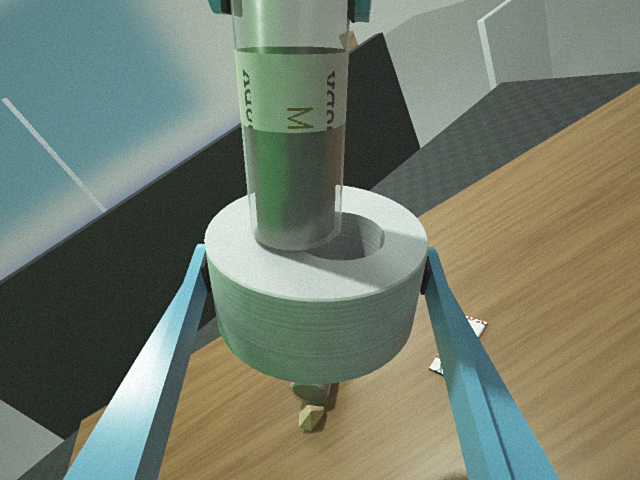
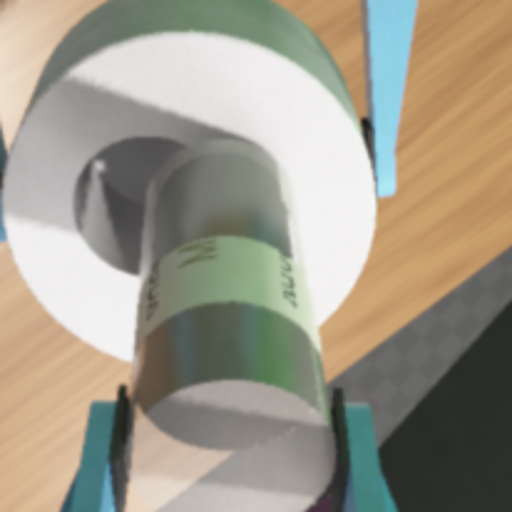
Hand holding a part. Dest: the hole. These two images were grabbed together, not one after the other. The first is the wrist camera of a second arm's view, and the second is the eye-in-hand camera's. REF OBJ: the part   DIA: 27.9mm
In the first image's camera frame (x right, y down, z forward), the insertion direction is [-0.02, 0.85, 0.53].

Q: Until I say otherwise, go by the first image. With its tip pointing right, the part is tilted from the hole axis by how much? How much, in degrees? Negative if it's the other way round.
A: +1

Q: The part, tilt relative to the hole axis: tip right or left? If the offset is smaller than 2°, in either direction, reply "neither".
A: neither

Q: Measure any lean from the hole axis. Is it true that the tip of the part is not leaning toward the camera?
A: No

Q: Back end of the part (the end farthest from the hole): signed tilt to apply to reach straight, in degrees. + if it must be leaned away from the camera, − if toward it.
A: -2°

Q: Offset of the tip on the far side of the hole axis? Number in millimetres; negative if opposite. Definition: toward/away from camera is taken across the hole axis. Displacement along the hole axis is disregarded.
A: +1

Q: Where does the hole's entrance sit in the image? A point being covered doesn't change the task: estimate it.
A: (338, 233)

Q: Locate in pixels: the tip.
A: (296, 229)

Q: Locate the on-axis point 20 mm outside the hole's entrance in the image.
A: (341, 173)

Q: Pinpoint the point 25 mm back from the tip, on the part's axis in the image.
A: (294, 151)

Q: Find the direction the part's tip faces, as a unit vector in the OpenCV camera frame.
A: [-0.01, 0.87, 0.50]

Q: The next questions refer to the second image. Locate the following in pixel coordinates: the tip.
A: (221, 207)

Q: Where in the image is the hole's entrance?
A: (150, 210)

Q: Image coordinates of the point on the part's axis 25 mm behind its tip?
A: (224, 282)

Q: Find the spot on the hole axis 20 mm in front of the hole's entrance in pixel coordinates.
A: (143, 265)

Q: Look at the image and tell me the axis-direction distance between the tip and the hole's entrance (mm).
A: 1

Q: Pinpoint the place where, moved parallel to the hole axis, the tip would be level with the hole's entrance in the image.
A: (221, 205)

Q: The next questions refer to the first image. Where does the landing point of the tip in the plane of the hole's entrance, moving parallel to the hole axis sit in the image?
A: (296, 231)
